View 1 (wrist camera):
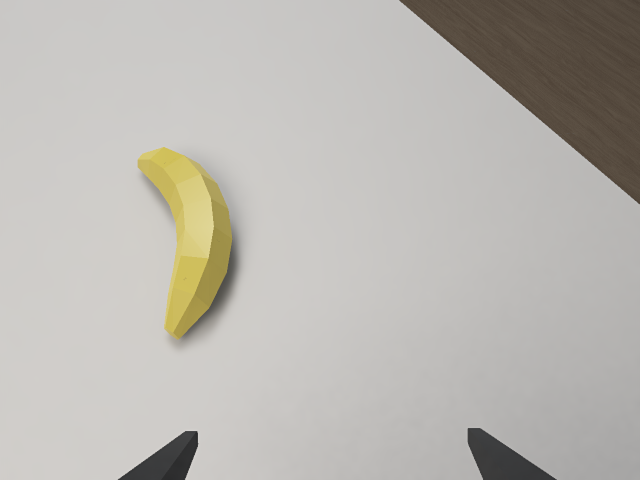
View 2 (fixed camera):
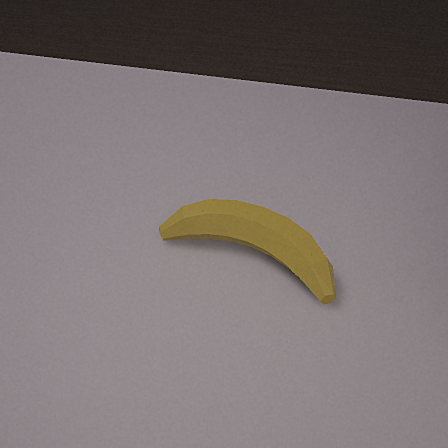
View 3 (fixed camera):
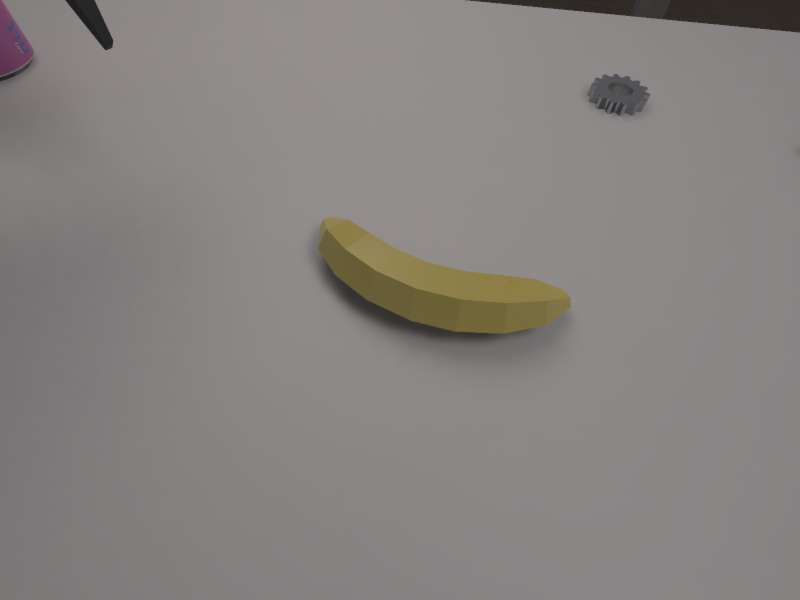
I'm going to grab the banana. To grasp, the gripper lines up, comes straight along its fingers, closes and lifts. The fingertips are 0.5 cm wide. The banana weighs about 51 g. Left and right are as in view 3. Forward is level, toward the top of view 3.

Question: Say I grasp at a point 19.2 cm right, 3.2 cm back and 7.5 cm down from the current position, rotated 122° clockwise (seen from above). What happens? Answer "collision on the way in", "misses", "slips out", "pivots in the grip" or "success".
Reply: success
